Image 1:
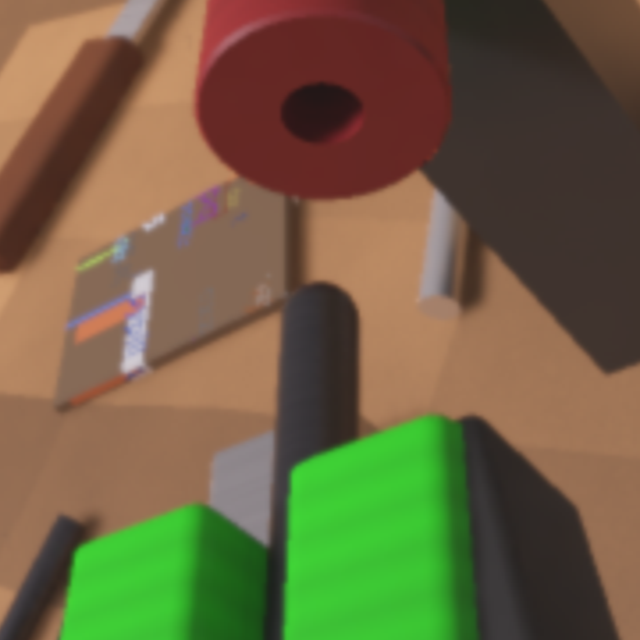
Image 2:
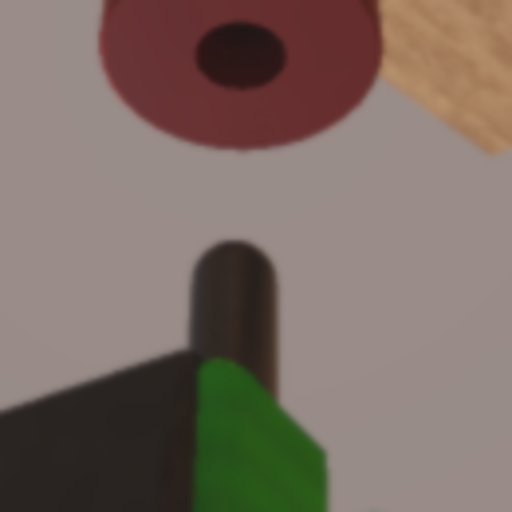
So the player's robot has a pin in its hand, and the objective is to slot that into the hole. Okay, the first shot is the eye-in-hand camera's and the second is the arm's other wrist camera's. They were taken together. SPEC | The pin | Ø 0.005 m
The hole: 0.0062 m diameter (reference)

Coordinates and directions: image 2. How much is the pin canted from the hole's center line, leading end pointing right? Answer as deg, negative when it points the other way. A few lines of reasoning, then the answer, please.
Leading end at (235, 250)
10 mm back along its center line: (231, 399)
If it were straight, that would be at (231, 399)
The difference has a component of 0.0 px right
At about 19.06 px/mm, that's 0.0 / 19.06 = 0.0 mm
Its rear end leans asin(0.0 / 10) = 0° that way
Answer: 0

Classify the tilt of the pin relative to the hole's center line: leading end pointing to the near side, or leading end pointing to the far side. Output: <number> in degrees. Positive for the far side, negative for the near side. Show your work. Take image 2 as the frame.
If it were straight, the pin would be seen about 51° from end-on
It's seen about 51° from end-on
Its rear end leans 51 - 51 = 0°
Answer: 0
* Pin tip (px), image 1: (321, 290)
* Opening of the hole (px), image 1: (322, 114)
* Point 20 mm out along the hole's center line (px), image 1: (316, 332)
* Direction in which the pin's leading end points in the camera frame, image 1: [0.02, -0.67, 0.74]
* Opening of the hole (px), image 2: (240, 56)
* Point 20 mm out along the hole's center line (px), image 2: (234, 298)
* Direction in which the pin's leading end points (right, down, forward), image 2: [0.02, -0.67, 0.74]
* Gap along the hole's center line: 16.7 mm
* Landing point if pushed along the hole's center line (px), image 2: (240, 54)
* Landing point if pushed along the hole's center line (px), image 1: (325, 113)

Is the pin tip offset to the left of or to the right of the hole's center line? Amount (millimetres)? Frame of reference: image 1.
0.2 mm right
